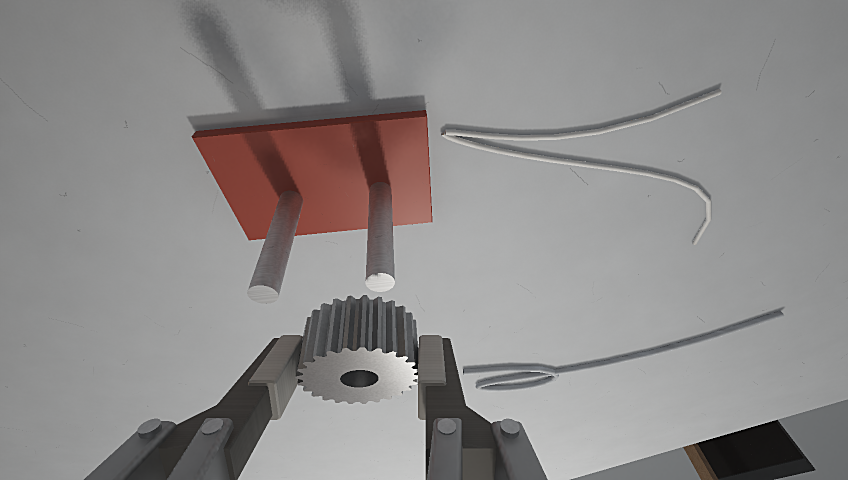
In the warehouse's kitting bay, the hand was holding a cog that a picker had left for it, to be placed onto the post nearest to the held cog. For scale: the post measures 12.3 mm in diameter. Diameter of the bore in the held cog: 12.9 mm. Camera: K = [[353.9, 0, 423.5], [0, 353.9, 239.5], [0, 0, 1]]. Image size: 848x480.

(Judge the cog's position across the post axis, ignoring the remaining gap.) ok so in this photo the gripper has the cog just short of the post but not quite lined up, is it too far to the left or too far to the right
too far to the left
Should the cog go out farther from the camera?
No
